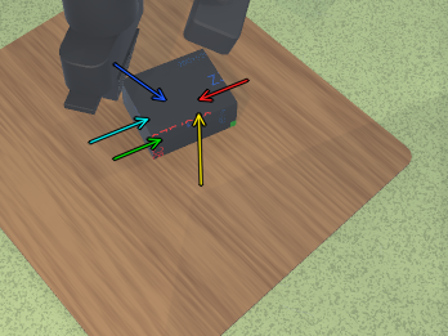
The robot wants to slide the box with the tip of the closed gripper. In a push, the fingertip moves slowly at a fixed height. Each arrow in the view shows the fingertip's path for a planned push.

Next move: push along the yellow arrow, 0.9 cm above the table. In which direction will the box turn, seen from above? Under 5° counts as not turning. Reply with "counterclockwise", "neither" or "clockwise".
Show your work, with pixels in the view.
The push goes from (201, 184) to (198, 114).
In the view, it goes mostly up.
The center of mass is at (178, 102). Projected to the push's height, it's at (178, 108).
The push's line passes right of the center of mass.
Pushing up, right of the center of mass, turns it counterclockwise.
Answer: counterclockwise
